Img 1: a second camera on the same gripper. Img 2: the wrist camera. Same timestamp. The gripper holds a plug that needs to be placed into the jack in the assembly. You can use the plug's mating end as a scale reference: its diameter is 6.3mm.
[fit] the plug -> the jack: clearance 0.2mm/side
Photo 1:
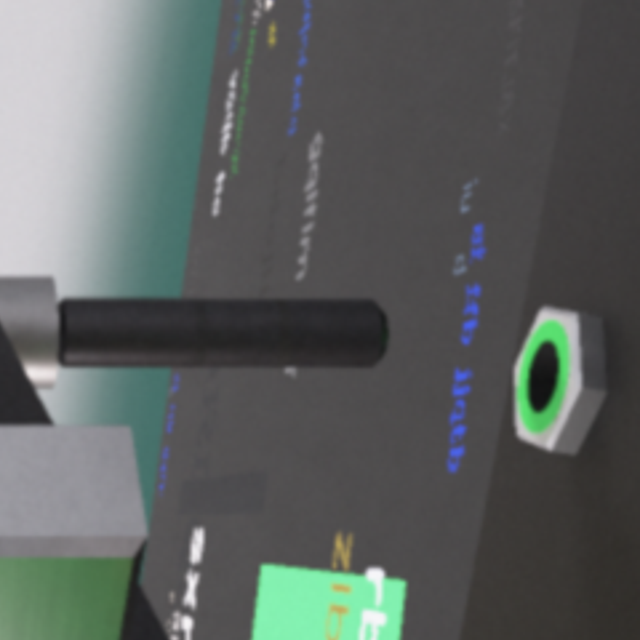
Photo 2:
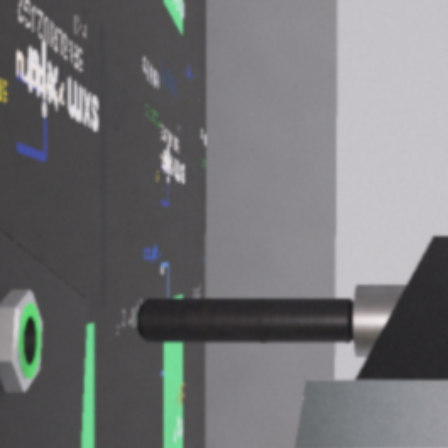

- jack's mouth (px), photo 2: [29, 340]
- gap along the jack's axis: 14 mm
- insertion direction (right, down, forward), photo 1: [0.99, 0.16, 0.02]
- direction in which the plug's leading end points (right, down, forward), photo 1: [1.00, 0.00, 0.04]
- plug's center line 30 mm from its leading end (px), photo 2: [357, 320]
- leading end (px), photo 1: [380, 333]
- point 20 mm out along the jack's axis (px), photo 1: [323, 340]
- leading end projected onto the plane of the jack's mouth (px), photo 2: [33, 320]

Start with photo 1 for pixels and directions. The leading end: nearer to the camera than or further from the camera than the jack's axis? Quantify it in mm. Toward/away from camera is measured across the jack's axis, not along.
further, 3 mm

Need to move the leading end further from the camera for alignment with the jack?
no

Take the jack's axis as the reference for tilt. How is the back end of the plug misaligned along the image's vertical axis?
Tilted down
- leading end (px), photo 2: [141, 320]
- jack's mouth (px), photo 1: [543, 376]
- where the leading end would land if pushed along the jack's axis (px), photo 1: [532, 358]
